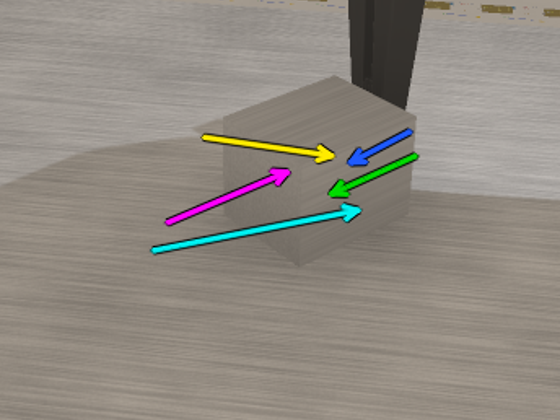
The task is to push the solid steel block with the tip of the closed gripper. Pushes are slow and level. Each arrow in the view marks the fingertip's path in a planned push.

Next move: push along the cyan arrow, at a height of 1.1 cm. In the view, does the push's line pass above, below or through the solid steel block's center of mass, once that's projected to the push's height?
Below it

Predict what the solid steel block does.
It slides, and turns counterclockwise by about 35° (seen from above).
